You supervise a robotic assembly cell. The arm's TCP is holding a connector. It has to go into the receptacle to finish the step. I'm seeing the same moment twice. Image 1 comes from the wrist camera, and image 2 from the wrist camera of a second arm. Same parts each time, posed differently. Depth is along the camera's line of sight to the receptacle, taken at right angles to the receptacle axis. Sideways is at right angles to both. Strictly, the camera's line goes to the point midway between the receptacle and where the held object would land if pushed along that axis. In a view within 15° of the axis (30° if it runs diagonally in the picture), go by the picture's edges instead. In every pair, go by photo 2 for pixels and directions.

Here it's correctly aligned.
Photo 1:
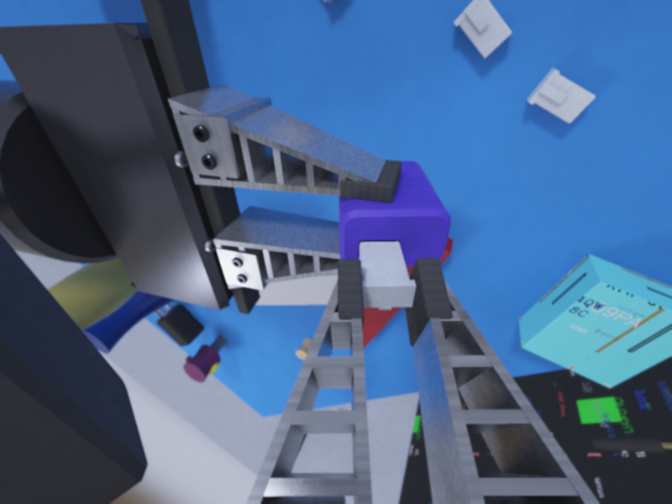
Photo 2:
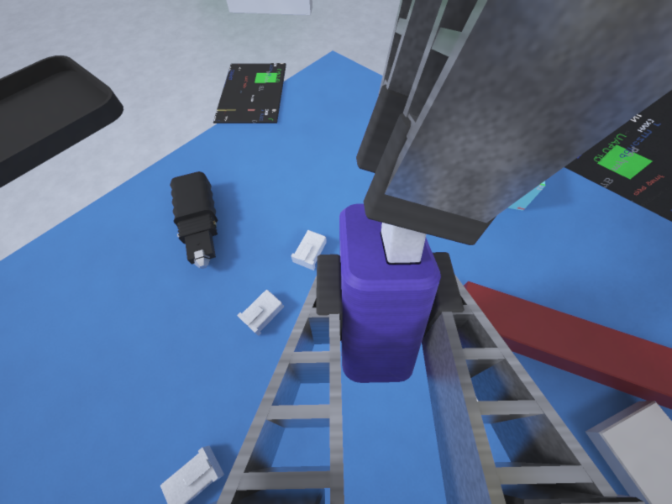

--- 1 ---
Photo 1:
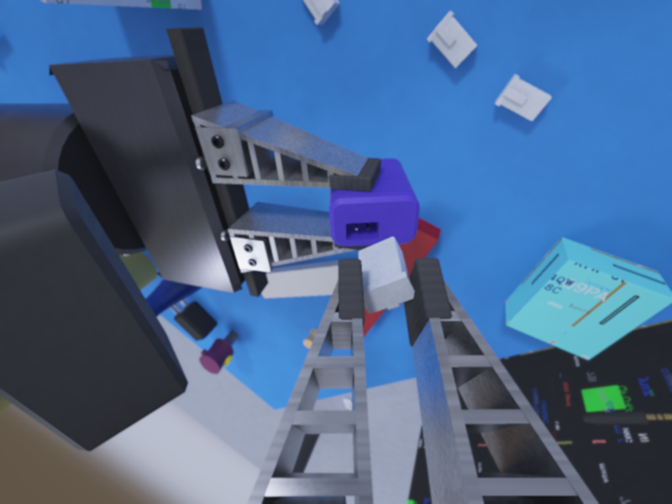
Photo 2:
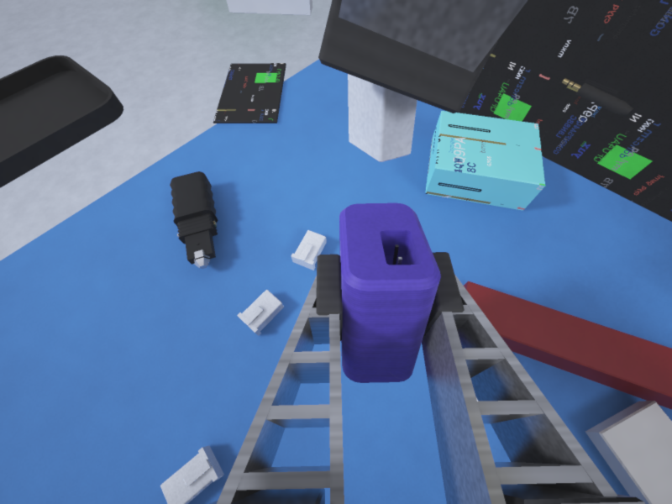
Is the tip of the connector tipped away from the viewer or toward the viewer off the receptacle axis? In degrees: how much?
away, 1 deg

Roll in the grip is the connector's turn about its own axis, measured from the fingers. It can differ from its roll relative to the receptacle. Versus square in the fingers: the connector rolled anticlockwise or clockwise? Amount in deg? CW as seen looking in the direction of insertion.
anticlockwise, 28 deg

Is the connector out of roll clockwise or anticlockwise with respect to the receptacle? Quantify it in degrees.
anticlockwise, 26 deg

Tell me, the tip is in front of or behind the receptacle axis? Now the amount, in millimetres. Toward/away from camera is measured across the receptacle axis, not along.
behind, 2.7 mm

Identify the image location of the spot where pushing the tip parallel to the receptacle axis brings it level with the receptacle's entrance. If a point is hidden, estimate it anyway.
(371, 236)

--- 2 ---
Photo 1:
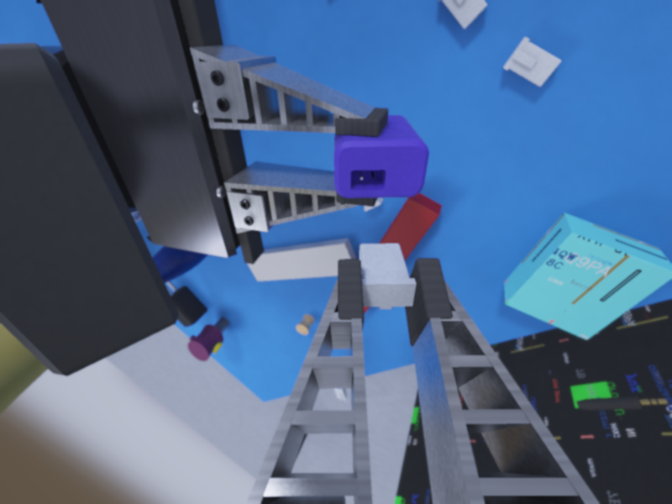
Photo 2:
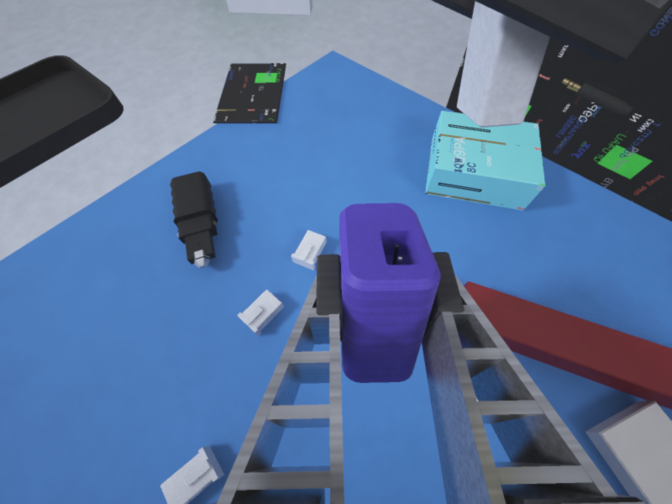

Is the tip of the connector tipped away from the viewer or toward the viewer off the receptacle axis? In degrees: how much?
away, 1 deg

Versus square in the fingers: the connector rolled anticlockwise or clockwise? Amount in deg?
0 deg

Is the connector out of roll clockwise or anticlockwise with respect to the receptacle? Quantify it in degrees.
0 deg

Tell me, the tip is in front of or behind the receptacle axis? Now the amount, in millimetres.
behind, 5.6 mm

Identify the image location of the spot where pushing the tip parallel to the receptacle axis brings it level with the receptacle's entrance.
(450, 241)
